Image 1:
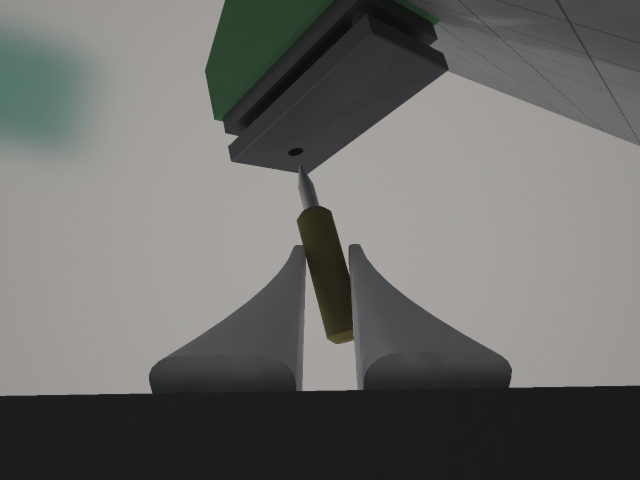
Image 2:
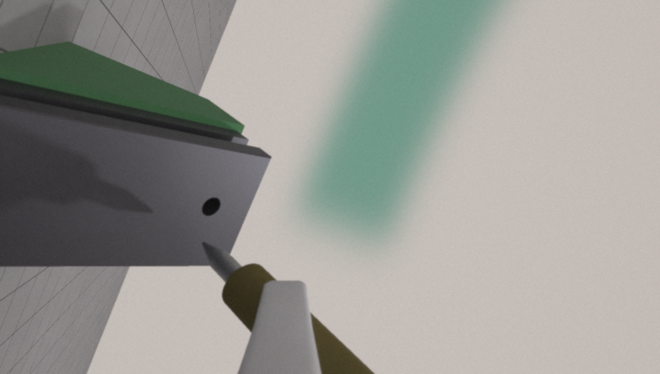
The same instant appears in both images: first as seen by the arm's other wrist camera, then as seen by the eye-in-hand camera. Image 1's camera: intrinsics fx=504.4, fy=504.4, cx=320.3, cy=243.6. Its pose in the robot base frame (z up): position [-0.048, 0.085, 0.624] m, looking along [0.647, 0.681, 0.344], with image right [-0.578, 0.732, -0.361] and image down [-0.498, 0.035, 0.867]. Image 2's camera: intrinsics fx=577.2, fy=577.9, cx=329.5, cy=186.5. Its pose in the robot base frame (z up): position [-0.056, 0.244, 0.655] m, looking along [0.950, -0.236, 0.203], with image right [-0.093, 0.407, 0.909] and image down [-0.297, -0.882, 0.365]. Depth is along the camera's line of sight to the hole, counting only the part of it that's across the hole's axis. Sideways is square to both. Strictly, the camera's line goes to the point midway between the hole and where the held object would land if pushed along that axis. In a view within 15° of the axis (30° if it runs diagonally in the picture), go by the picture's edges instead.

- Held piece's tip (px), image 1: [300, 165]
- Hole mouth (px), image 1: [295, 152]
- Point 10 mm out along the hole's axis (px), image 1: [302, 178]
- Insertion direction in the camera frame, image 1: [-0.23, -0.93, 0.29]
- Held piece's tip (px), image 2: [203, 243]
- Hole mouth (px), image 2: [211, 206]
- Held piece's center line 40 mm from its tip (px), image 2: [306, 349]
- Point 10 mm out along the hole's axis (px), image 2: [232, 226]
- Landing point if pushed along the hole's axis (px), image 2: [184, 223]
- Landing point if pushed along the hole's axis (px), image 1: [294, 140]
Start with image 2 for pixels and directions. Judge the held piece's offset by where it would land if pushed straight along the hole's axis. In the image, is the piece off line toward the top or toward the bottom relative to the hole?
Toward the bottom
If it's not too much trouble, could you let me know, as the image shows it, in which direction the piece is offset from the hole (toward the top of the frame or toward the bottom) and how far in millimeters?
Toward the bottom of the frame, 7.5 mm
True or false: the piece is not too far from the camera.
True
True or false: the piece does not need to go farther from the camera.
False
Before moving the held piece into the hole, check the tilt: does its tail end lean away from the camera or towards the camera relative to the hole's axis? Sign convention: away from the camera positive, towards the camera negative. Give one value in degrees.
-1
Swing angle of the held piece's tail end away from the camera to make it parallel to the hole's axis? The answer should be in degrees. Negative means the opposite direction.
1
